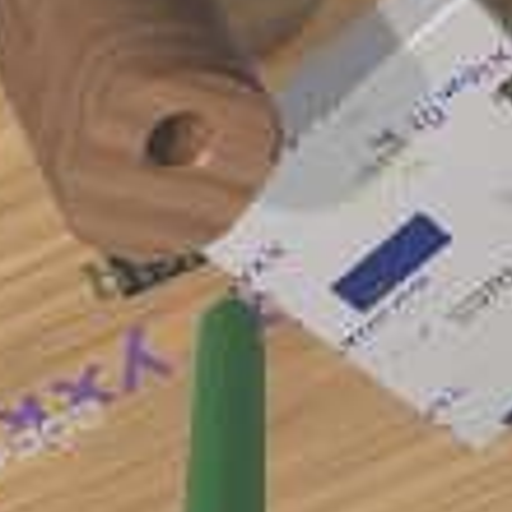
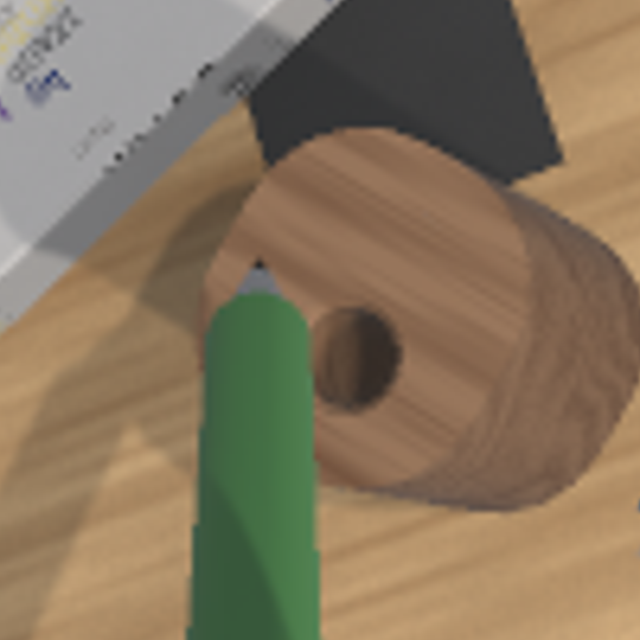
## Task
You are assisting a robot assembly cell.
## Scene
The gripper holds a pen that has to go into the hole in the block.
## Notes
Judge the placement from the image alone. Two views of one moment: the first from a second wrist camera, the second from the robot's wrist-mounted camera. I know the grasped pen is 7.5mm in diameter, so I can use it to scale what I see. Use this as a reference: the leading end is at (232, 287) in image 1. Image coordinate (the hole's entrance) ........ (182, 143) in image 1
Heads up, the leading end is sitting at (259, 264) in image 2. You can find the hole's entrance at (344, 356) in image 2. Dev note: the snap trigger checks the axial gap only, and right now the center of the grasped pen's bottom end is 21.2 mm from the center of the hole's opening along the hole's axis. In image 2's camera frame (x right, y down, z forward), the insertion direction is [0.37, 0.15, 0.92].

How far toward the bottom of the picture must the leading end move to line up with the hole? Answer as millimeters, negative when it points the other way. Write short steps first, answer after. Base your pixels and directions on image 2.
Leading end at (259, 264), hole at (344, 356)
Gap along the axis ≈ 21.2 mm
Pushed straight in, it lands at (353, 297)
Its miss has a component of 59.1 px toward the top of the picture
Scale that way ≈ 11.99 px/mm
Offset = 59.1 / 11.99 = 4.9 mm
Answer: 4.9
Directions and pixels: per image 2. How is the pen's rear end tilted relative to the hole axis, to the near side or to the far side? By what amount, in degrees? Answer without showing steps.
near side, 29°
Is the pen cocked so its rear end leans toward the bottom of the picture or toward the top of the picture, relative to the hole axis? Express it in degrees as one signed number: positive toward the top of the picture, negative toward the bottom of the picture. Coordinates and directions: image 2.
-19
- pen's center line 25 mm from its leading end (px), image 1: (230, 354)
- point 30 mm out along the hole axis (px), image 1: (266, 306)
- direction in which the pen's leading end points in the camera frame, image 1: [-0.02, -0.49, 0.87]
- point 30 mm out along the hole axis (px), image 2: (203, 315)
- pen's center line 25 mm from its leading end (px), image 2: (257, 381)
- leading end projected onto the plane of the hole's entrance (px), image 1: (175, 175)
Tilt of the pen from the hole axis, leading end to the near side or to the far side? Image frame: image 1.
far side
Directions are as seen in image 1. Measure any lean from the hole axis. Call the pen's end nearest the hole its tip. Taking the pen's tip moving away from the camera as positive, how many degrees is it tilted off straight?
33°
